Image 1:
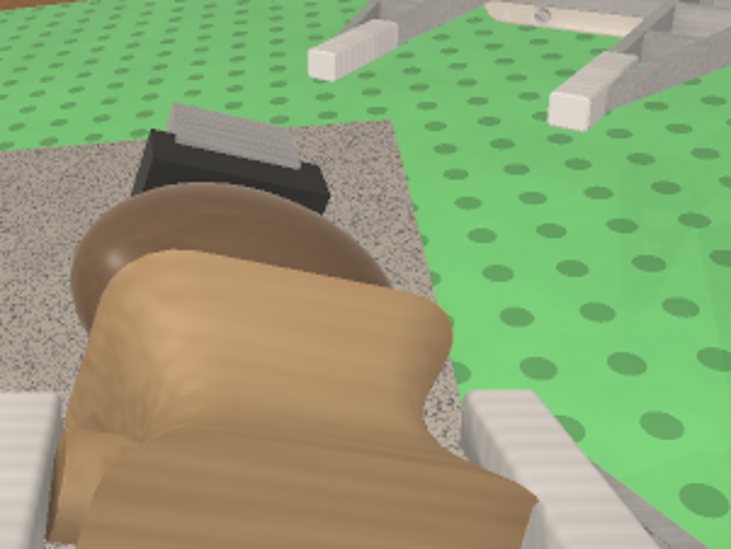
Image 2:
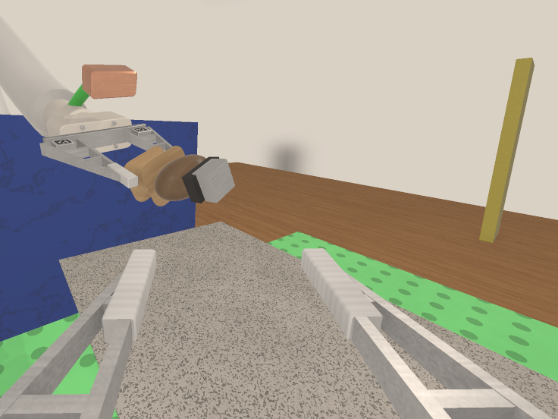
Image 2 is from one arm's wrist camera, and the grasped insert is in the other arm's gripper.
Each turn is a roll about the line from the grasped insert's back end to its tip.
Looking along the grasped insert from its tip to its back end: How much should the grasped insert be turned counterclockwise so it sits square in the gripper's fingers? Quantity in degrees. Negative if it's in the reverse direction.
-16
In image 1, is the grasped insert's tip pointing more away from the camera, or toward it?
away
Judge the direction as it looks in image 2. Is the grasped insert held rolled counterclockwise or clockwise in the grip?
counterclockwise
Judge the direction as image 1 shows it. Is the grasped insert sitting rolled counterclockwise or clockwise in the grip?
clockwise
